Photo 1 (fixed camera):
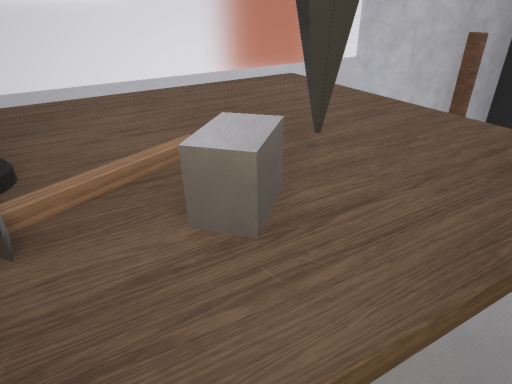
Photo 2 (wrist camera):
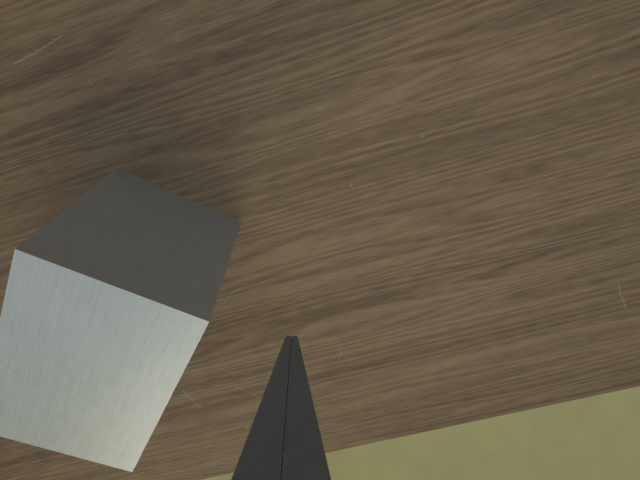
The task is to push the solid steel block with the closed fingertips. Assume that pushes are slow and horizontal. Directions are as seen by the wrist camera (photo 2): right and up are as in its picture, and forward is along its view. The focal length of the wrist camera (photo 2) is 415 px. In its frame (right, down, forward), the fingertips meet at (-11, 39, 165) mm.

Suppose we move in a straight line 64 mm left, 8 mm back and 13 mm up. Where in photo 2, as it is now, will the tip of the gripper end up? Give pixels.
(121, 311)

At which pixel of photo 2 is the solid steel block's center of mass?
(124, 314)

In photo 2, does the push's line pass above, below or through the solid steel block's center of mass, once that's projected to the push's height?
Above it

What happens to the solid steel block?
It slides, and turns counterclockwise by about 30° (seen from above).
